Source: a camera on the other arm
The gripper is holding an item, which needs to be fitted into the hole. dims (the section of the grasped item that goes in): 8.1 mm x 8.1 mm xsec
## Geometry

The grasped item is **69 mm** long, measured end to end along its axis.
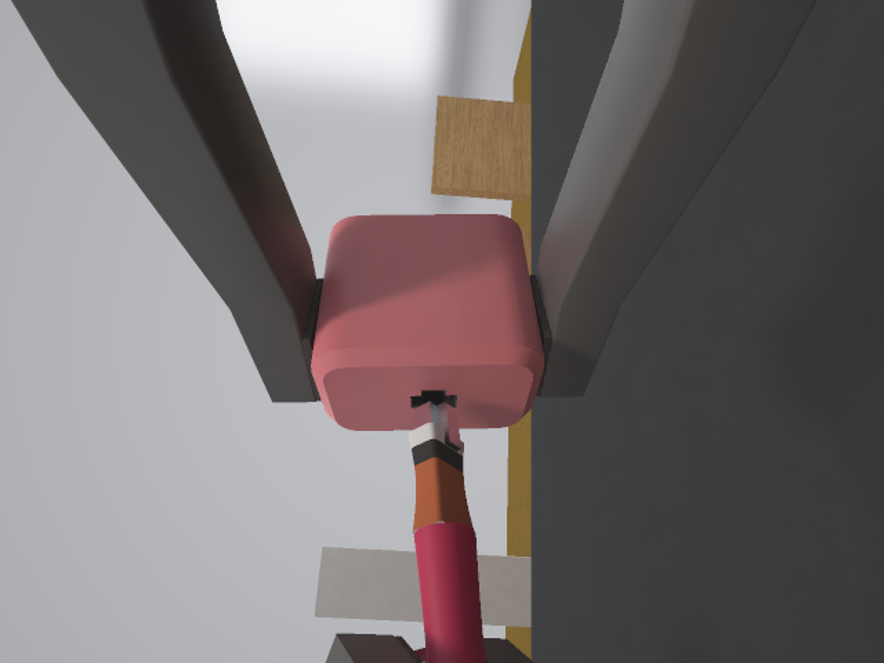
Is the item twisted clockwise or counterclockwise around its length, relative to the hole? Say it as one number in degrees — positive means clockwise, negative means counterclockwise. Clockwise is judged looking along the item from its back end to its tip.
-36
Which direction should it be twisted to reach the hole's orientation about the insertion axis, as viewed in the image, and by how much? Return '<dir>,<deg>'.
clockwise,36
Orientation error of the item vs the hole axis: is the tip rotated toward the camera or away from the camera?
away
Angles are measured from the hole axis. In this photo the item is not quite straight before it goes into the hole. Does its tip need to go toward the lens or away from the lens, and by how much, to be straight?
Toward the lens, 7°
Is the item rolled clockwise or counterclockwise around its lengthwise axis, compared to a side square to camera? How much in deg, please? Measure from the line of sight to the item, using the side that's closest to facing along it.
counterclockwise, 33°
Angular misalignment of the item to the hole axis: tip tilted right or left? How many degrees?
left, 3°
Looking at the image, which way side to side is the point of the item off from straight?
Left
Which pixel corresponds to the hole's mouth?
[433, 401]
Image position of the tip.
[434, 413]
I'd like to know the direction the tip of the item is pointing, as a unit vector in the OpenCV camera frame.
[-0.08, -0.73, 0.68]
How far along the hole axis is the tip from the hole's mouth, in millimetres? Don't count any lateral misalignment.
2.6 mm
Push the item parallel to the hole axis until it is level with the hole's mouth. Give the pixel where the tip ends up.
[434, 401]
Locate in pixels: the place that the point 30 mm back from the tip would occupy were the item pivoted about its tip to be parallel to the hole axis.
[438, 578]
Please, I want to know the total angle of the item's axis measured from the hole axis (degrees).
7°
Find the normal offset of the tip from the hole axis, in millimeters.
0.0 mm
